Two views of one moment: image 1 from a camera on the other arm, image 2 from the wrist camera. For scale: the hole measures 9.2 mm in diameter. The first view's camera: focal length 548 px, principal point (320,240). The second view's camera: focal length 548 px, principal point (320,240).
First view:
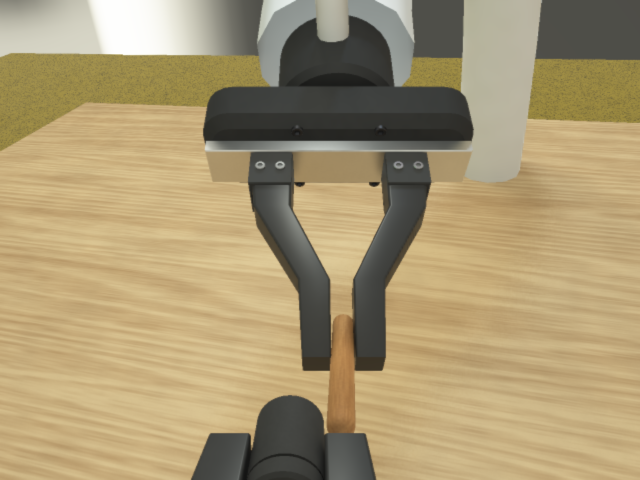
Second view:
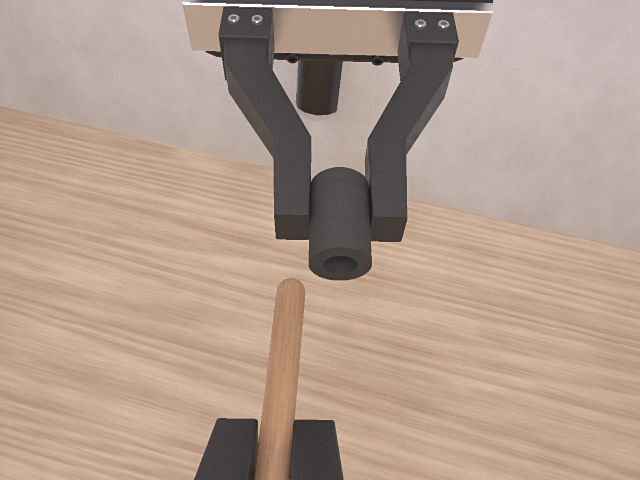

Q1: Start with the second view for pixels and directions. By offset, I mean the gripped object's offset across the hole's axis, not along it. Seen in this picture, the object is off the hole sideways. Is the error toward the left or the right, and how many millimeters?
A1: Toward the left, 13 mm
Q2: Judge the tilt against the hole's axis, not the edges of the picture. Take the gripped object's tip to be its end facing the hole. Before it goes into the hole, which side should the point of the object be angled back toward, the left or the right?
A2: It should be angled back toward the left.
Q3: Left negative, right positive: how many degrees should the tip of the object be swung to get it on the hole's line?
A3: -3°
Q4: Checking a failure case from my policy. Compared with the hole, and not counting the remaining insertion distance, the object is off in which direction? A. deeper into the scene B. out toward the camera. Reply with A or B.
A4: A
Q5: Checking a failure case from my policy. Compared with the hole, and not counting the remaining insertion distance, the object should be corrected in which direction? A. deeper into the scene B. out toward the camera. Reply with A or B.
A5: B
